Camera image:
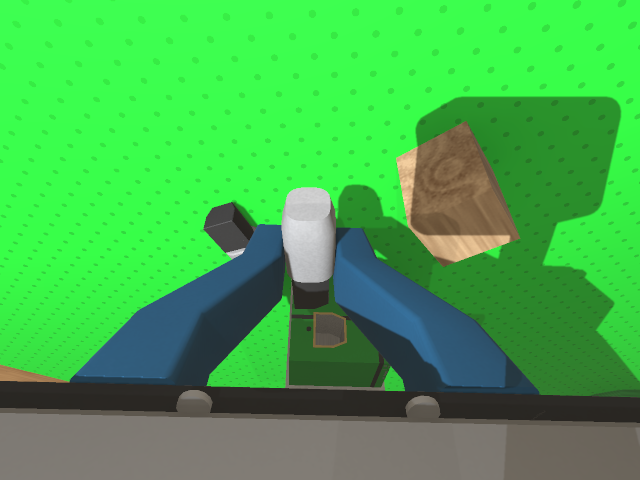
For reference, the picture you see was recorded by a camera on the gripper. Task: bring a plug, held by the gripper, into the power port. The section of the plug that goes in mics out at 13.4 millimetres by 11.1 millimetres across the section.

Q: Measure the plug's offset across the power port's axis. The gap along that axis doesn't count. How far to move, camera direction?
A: 3.7 mm away from the camera.
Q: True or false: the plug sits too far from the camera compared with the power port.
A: False
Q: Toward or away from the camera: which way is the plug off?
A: Toward the camera
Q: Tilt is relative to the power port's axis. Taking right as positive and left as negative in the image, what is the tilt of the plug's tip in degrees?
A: 4°
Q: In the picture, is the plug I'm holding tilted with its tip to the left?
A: No
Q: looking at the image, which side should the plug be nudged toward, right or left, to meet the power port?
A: right
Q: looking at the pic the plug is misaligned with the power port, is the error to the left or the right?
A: to the left
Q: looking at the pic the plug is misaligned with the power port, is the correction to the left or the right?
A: to the right
